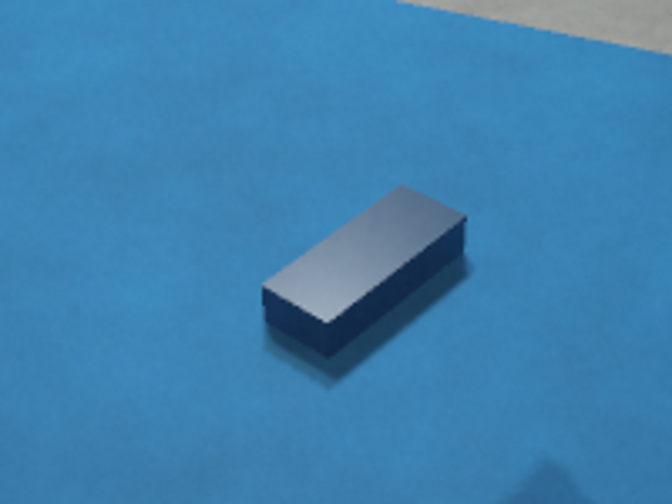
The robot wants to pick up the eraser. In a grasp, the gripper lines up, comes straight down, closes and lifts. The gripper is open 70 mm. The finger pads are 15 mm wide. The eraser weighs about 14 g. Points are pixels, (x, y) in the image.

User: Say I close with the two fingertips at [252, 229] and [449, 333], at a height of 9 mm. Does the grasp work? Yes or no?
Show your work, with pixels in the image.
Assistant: Way in: clear.
The fingers overlap it by 4 mm from their tips.
Width at the pads: 23 mm
Once gripped, the pads press on it head-on.
Weight: about 14 g
Center of mass: [366, 267], 9 mm horizontally from the middle of where it's gripped
The pads can hold that.
Answer: Yes
